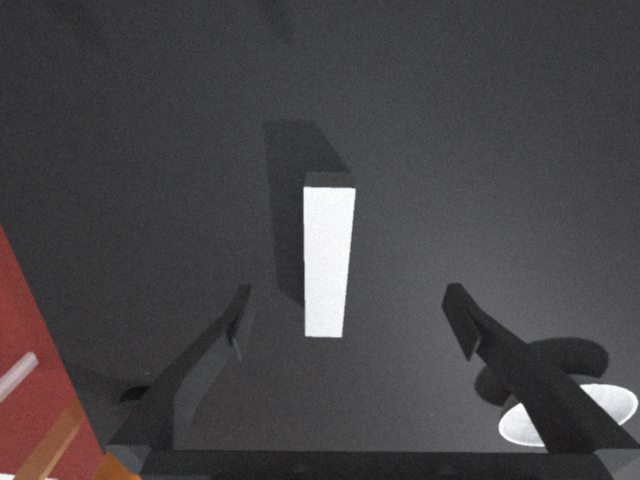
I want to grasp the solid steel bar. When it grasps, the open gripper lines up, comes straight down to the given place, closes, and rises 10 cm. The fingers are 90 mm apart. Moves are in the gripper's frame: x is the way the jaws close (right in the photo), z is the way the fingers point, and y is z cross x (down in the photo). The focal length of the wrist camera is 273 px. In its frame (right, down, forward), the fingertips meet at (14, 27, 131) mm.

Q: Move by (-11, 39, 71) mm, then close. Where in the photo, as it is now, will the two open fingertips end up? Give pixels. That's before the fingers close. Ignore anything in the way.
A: (268, 268) and (384, 267)

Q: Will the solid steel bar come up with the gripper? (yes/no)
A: yes

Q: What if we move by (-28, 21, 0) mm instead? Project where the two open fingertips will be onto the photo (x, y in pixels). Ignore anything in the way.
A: (208, 325) and (380, 325)

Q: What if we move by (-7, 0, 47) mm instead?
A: (260, 242) and (404, 241)

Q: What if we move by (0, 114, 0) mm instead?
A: (279, 414) and (408, 415)
